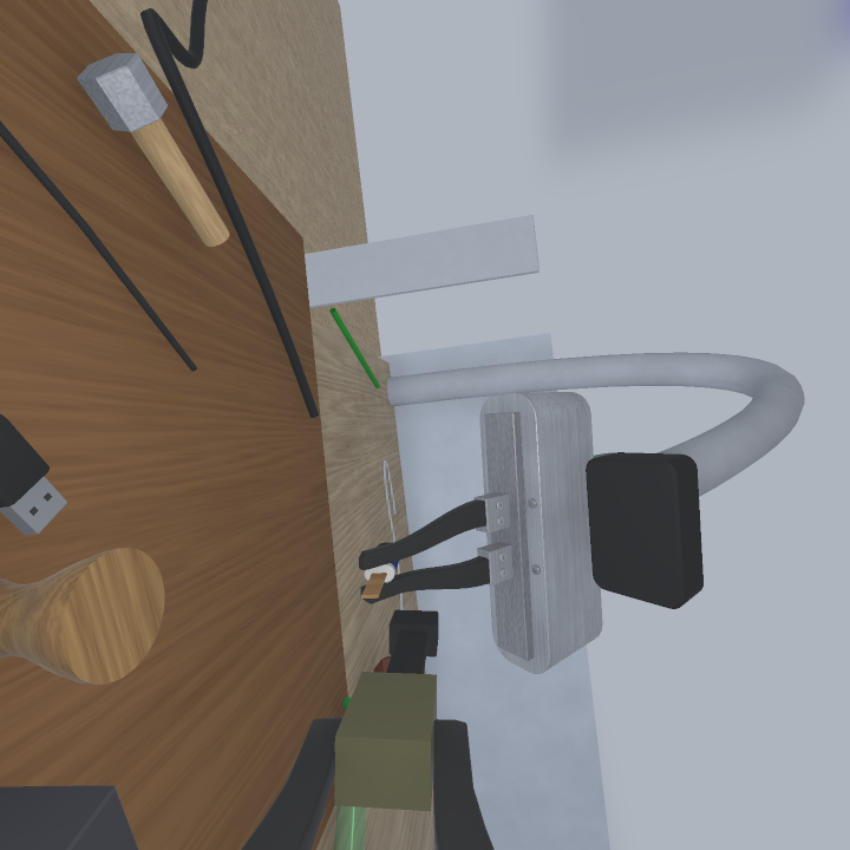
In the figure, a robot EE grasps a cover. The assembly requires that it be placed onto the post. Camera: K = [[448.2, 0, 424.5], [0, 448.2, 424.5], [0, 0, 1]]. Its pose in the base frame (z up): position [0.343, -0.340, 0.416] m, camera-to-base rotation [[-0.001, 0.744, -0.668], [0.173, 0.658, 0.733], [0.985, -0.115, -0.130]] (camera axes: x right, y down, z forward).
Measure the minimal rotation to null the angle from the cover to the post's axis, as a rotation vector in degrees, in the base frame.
[-1, -1, 4]
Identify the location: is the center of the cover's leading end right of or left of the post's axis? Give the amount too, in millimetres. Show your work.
Leading end at [416, 624], post at [369, 596]
Gap along the axis ≈ 12.2 mm
Pushed straight on, it lands at [418, 609]
Its miss has a component of 50.1 px right
Scale that way ≈ 2.75 px/mm
Offset = 50.1 / 2.75 = 18.2 mm
=> 18.2 mm right
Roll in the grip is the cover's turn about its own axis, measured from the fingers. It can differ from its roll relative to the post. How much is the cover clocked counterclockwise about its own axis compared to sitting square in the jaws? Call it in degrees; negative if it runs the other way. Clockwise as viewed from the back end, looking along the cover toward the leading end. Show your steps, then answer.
Across its leading end, its midline runs from [394, 624] to [438, 625]
Square in the fingers, that would run from [394, 624] to [438, 625]
So it's rolled about 0°
=> 0
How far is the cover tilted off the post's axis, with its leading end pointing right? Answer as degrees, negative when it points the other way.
2
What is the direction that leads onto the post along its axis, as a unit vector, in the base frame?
[-0.68, 0.73, -0.08]
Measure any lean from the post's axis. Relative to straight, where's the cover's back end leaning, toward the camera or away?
It's leaning toward the camera.
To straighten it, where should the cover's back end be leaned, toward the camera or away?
It should be leaned away from the camera.
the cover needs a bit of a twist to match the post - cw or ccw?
ccw
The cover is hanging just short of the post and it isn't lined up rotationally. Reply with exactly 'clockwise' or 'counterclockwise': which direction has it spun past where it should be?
clockwise
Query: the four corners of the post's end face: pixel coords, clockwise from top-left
[361, 595], [378, 594], [378, 598], [361, 598]
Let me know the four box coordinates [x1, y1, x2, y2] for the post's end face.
[361, 594, 378, 598]
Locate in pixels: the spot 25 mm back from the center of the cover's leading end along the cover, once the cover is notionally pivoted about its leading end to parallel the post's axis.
[410, 666]
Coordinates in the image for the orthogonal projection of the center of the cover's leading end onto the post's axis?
[363, 611]
